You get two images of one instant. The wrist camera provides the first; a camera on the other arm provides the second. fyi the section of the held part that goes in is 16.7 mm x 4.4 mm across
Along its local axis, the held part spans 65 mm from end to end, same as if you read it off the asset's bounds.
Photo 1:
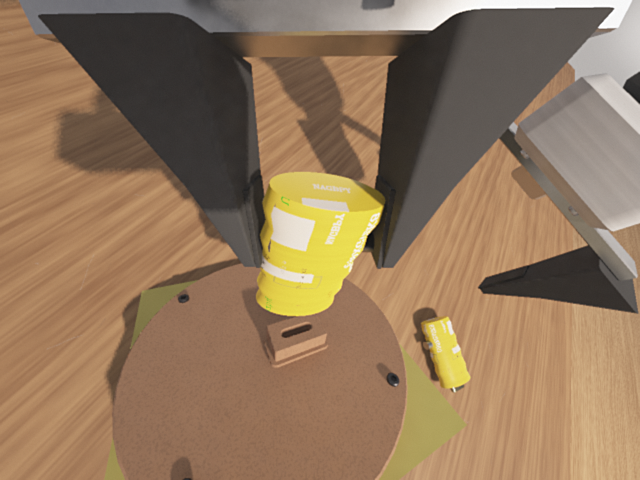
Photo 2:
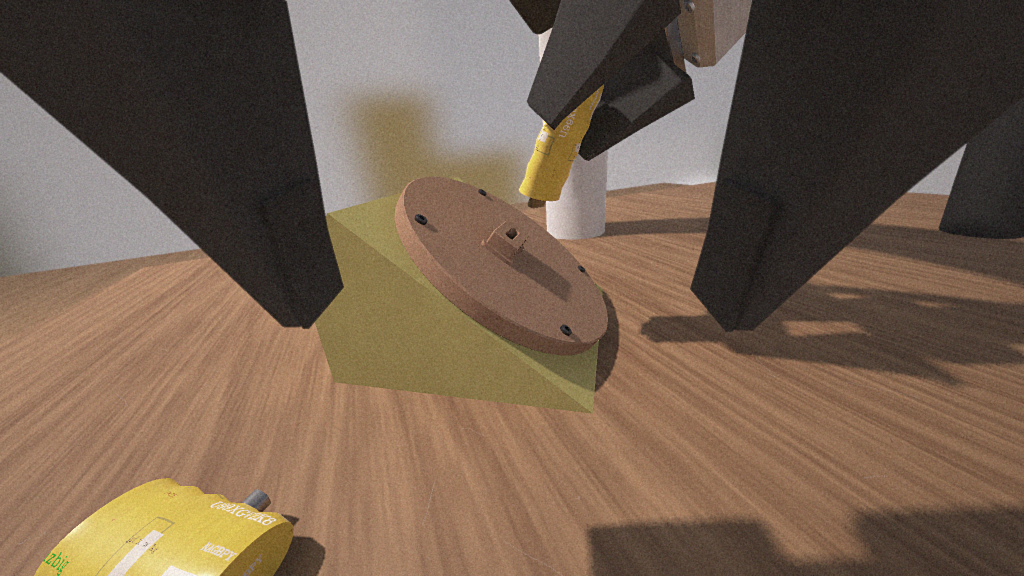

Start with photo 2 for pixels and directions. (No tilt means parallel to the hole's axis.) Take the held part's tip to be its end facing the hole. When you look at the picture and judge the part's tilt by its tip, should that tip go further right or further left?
The tip should go further left.

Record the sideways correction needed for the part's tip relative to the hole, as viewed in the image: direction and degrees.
Left, 15°

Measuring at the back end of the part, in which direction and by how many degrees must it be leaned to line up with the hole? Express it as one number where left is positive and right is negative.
-15°

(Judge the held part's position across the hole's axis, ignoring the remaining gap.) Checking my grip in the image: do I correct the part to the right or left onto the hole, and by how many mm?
Left, 1 mm

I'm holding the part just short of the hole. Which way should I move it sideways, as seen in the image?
Left.

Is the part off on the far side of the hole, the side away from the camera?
Yes

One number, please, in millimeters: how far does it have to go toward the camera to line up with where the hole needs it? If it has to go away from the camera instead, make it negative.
+3 mm

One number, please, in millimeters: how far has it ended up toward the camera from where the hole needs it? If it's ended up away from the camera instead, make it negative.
-3 mm
